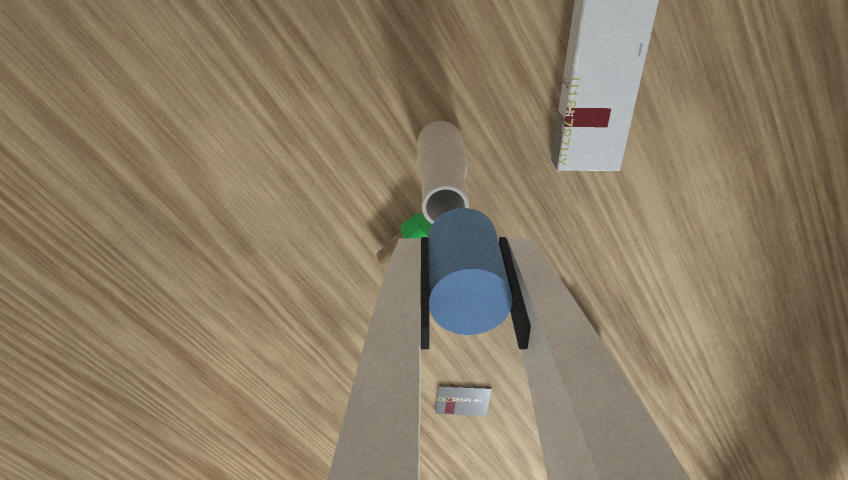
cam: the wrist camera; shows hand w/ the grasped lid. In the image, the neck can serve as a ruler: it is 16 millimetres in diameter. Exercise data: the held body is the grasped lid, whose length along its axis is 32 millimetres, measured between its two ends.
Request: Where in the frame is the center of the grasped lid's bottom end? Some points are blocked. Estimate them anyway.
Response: (462, 237)

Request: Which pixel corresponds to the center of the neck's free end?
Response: (445, 207)

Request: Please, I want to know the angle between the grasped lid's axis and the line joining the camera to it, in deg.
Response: 31 degrees

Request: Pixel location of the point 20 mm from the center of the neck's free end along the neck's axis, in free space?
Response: (447, 237)

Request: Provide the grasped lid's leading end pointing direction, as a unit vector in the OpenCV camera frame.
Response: [0.00, -0.51, 0.86]

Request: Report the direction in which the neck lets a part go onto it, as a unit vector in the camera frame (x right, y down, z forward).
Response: [0.00, -0.51, 0.86]

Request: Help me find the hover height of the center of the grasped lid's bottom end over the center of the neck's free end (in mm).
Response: 19.7 mm

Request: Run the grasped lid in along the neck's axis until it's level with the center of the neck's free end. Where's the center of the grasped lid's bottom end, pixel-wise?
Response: (458, 208)

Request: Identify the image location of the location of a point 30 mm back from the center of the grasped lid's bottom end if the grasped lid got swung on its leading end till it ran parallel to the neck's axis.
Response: (469, 298)
